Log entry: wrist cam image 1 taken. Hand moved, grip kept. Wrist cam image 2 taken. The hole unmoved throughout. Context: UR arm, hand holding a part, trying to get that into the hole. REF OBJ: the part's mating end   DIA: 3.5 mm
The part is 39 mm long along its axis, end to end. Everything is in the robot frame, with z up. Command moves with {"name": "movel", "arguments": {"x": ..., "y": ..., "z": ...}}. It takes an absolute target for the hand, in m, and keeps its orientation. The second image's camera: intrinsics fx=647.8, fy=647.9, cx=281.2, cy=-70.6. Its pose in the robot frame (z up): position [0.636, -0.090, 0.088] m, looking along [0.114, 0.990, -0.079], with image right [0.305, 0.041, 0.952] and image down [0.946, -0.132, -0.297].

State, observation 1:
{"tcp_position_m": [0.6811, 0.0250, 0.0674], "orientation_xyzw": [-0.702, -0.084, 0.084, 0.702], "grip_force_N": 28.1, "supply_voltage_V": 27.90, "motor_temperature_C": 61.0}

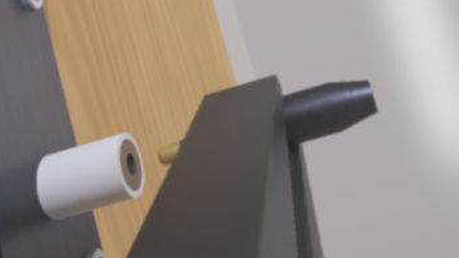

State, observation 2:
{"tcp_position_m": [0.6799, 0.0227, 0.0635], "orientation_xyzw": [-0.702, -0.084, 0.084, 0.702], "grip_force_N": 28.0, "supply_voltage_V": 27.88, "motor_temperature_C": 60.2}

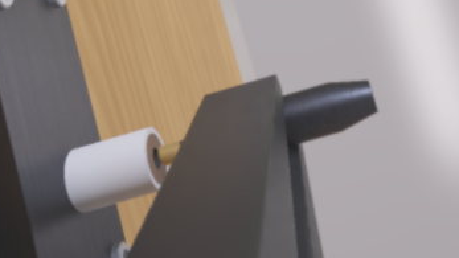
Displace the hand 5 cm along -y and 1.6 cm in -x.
{"name": "movel", "arguments": {"x": 0.6639, "y": -0.0273, "z": 0.0635}}

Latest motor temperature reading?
60.2 C
